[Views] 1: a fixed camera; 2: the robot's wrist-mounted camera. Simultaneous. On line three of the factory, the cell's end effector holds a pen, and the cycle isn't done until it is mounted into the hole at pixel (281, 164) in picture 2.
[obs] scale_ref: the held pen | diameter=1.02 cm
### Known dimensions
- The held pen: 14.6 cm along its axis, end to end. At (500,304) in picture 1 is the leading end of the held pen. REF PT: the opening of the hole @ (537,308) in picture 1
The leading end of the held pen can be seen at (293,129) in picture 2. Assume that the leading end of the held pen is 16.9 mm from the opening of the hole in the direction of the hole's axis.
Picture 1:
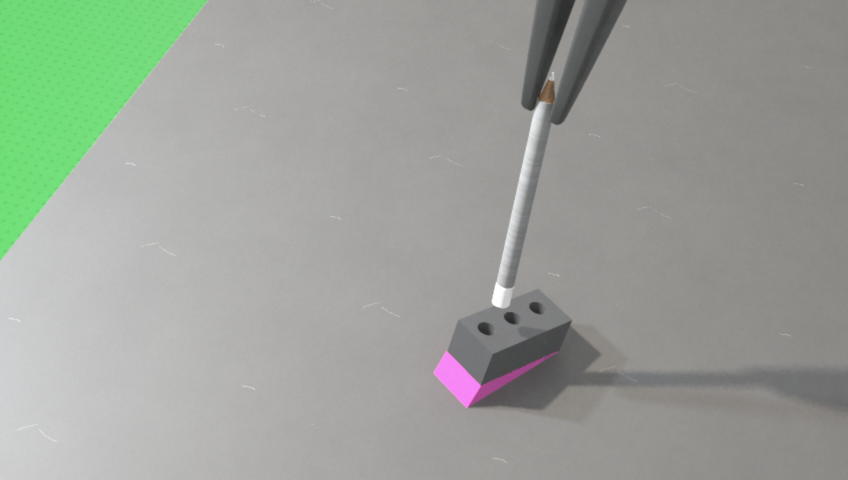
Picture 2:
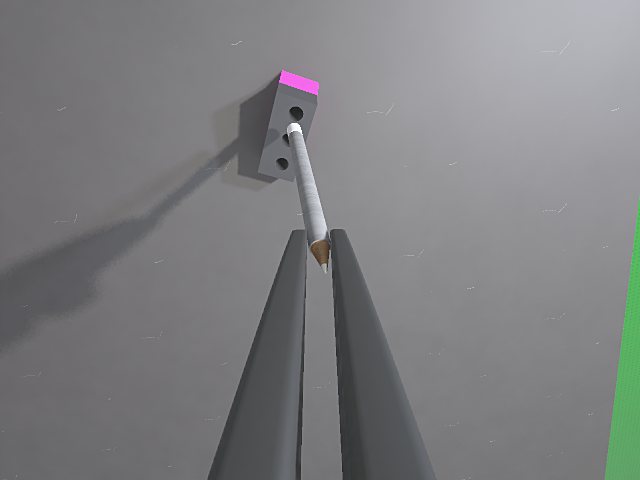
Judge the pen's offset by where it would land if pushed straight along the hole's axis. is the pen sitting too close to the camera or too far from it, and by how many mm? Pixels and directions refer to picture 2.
too close to the camera, 37.4 mm
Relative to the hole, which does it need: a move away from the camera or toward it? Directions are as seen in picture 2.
away
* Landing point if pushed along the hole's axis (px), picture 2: (294,121)
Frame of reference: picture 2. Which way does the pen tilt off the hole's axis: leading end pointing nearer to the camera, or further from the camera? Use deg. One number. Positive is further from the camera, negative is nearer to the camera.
-1
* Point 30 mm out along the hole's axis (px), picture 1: (552,271)
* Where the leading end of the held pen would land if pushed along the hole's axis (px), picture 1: (492,325)
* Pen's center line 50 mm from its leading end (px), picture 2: (301,161)
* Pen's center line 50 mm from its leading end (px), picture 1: (517,231)
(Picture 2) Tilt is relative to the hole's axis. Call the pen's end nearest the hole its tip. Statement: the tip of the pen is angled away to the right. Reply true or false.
false
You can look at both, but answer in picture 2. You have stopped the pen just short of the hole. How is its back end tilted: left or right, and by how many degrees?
Right, 8°
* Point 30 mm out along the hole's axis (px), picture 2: (279,181)
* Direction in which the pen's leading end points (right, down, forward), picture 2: [-0.15, -0.65, 0.75]
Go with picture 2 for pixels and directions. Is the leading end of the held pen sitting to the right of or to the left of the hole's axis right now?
Right
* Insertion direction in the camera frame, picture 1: [-0.24, 0.77, 0.59]
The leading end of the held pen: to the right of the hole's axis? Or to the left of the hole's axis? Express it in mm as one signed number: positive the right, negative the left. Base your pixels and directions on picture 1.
-21.2
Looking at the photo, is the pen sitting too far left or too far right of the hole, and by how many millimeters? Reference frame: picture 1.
Too far left, 21.2 mm
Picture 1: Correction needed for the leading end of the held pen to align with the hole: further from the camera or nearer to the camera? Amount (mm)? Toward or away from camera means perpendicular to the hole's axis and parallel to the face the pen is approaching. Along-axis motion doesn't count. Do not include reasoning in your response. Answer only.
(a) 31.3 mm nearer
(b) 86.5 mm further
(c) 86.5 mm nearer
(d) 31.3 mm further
d
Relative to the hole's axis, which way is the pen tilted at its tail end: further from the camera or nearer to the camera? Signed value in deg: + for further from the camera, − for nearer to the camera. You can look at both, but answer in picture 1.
4
